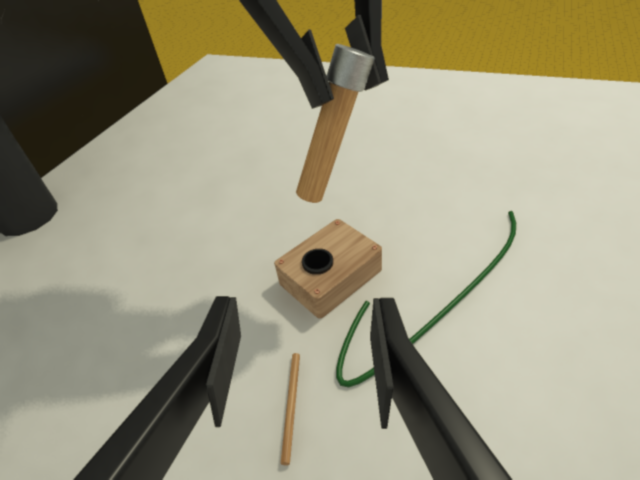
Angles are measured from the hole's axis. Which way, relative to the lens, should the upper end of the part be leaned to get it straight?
Toward the lens

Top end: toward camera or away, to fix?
toward

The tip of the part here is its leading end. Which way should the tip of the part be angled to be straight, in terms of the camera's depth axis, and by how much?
Away from the camera, 13°

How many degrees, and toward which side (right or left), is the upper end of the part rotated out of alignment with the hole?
24° to the right
